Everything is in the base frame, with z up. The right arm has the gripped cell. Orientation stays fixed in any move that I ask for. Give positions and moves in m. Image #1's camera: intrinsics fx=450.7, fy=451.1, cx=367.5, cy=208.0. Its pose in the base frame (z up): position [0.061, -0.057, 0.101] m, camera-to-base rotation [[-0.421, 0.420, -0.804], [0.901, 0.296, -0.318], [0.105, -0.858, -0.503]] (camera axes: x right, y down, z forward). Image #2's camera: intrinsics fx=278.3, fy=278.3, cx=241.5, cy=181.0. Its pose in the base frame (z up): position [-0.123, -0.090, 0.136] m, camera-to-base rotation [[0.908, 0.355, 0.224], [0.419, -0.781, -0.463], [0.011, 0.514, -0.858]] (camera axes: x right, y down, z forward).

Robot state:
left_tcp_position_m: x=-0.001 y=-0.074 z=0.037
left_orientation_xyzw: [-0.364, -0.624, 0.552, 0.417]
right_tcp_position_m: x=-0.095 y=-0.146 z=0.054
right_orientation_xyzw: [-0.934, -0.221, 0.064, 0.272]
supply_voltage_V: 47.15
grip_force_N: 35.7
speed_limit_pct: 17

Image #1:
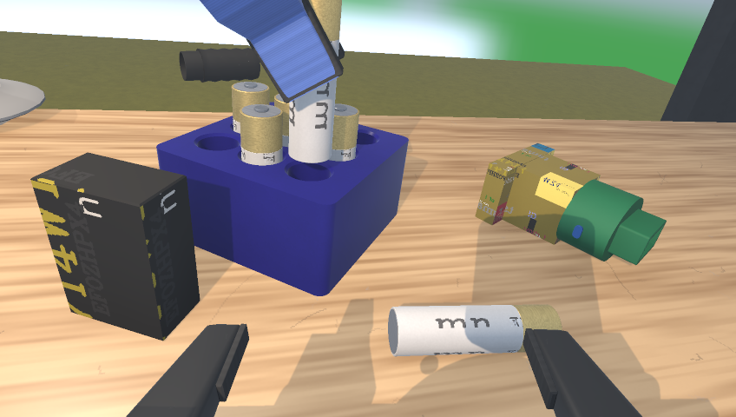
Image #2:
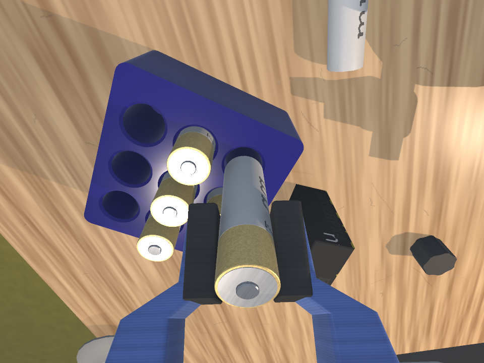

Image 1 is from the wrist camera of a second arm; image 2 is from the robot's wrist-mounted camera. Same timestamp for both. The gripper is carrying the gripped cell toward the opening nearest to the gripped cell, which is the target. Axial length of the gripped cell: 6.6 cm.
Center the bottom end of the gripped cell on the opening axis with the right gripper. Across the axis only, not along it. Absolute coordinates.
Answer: x=-0.095 y=-0.146 z=0.054
